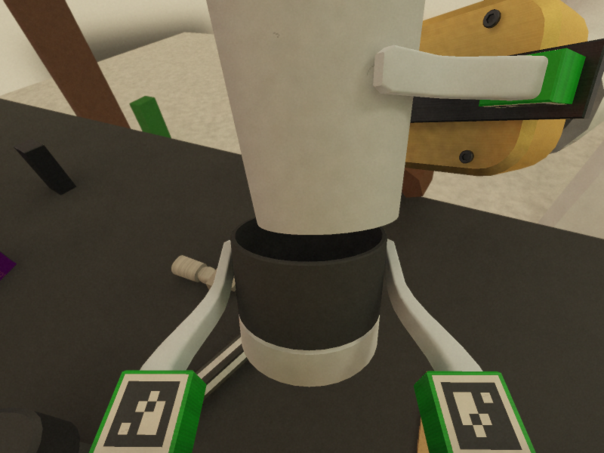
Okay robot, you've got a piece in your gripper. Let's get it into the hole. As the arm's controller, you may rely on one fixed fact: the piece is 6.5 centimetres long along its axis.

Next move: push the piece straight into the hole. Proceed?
Not yet. Tilt the piece's back end 4° right and 5° closer to the camera, pivoting on its leading end. Move the piece 5.8 mm left. Then guide it straight in.
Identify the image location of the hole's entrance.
[308, 229]
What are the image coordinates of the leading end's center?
[326, 215]
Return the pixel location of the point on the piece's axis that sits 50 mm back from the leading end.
[316, 39]
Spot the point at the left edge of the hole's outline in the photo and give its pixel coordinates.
[237, 229]
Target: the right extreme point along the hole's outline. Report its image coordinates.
[380, 229]
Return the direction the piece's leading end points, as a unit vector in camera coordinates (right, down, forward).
[0.07, 0.96, 0.25]
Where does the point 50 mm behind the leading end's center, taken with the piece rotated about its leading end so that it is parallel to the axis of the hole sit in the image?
[329, 32]
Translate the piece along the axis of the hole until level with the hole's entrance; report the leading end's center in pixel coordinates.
[325, 230]
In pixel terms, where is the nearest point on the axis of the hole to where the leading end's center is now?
[308, 214]
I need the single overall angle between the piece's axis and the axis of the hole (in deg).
6°
